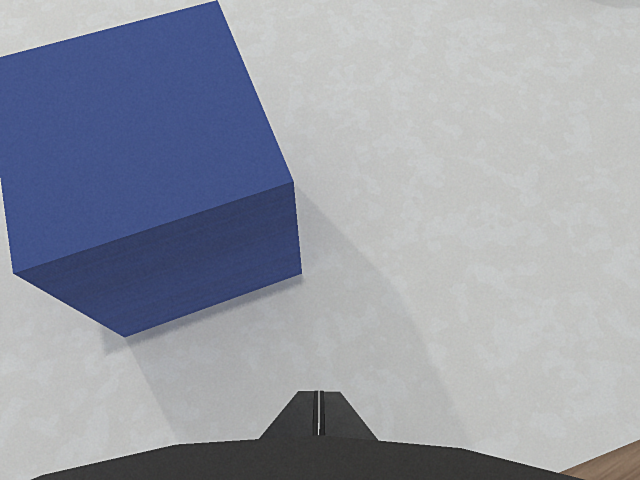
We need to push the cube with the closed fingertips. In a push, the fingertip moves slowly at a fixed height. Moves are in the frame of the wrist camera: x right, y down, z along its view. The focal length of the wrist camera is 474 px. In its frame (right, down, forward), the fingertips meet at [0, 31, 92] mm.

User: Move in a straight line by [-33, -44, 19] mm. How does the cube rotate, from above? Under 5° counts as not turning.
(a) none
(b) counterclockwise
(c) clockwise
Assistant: a

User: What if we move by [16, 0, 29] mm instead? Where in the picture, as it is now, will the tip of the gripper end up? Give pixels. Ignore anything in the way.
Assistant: [381, 363]

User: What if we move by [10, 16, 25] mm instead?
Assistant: [358, 429]
